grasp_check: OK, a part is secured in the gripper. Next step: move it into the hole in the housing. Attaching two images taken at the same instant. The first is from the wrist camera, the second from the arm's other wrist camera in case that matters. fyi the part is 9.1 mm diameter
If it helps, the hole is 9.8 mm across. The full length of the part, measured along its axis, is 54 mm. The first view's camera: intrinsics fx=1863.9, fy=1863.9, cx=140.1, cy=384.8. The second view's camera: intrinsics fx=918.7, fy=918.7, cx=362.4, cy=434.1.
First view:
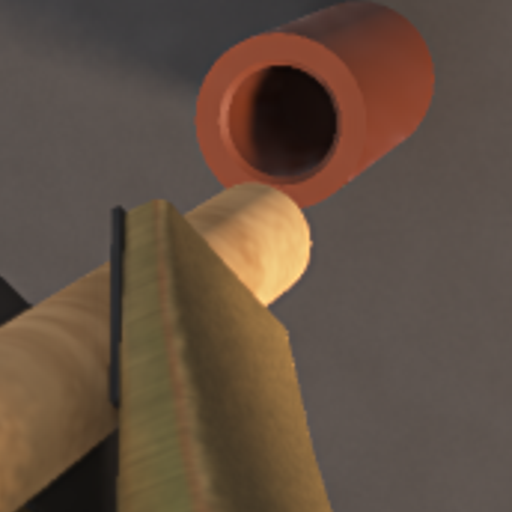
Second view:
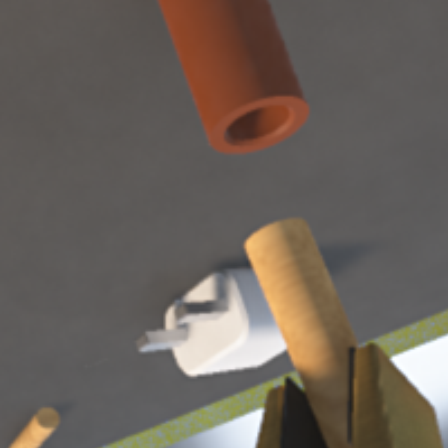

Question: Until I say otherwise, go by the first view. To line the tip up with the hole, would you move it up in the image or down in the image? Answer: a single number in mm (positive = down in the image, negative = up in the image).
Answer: -6

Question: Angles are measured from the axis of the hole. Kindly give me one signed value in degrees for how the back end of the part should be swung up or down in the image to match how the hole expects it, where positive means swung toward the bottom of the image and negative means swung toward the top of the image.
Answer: -2°

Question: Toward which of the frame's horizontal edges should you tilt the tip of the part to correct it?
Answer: Toward the bottom edge

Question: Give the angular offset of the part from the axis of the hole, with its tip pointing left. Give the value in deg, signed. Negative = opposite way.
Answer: -3

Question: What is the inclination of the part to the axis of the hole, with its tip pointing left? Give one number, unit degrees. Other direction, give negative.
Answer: -3

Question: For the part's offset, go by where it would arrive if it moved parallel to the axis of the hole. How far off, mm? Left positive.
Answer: -3 mm

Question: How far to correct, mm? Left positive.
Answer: 3 mm
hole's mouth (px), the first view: [279, 122]
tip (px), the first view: [254, 240]
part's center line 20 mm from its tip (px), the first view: [158, 308]
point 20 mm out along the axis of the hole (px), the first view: [208, 162]
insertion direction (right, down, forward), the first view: [0.34, -0.28, 0.90]
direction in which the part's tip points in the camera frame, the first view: [0.38, -0.30, 0.87]
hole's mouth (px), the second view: [259, 126]
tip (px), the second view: [276, 235]
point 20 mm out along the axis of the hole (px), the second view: [305, 251]
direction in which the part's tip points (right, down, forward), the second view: [-0.39, -0.91, 0.12]
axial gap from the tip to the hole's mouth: 18 mm
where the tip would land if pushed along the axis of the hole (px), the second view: [232, 114]
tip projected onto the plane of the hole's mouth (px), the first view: [315, 195]

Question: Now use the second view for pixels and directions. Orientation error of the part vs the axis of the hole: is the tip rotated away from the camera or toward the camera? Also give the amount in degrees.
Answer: 2° away

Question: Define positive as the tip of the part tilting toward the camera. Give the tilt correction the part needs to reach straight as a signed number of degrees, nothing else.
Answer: 2
